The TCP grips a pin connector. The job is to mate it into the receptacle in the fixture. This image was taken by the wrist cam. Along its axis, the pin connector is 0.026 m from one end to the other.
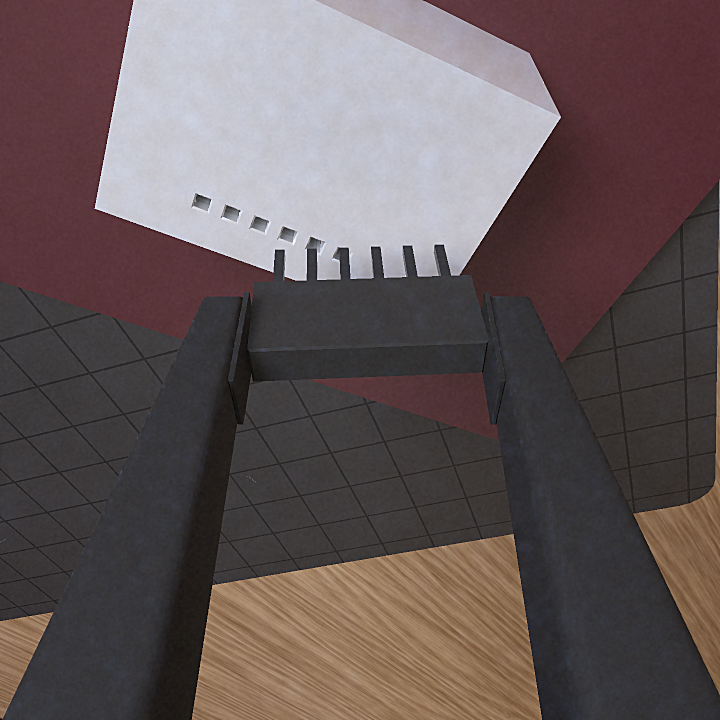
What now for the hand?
Tilt the pin connector's back end 4° to the left, pivoting on its leading end. Roll it 24° clockwise, as seen from its back end. Shift the pin connector 14.5 mm to the left and 4.4 mm further from the camera. Then guide it straight in.
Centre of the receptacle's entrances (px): (274, 230)
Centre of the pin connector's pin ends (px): (359, 251)
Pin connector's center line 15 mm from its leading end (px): (364, 311)
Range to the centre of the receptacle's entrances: 12.0 cm
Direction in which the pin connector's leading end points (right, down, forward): [-0.05, -0.69, 0.72]
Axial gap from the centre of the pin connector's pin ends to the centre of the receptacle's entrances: 9.2 mm
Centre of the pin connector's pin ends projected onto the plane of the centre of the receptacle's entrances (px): (361, 221)
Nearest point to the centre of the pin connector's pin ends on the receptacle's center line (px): (267, 260)
